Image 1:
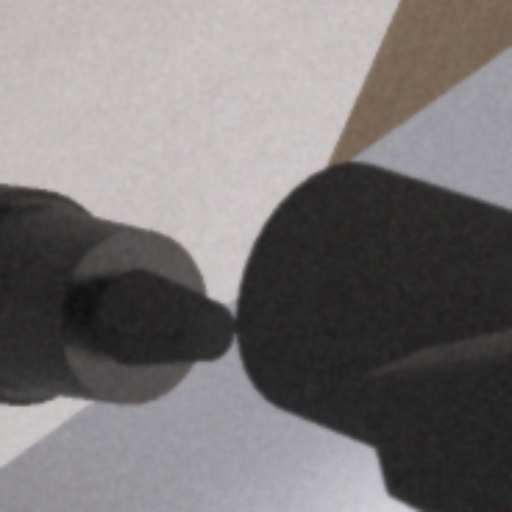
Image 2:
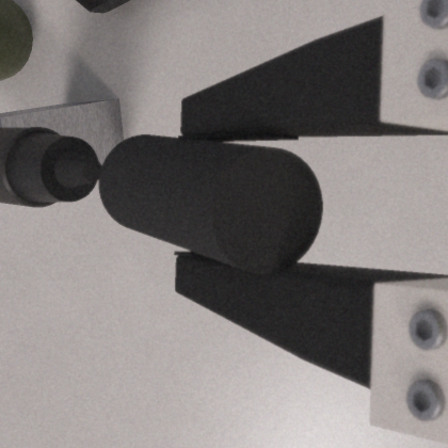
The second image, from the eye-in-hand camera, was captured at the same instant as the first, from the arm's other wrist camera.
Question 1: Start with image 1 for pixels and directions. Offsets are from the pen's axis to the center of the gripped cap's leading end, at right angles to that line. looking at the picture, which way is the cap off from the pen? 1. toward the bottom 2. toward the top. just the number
2
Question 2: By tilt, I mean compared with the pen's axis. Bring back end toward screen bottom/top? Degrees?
Toward screen top, 8.6°
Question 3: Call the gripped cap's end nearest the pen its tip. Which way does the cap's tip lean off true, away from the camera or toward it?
Toward
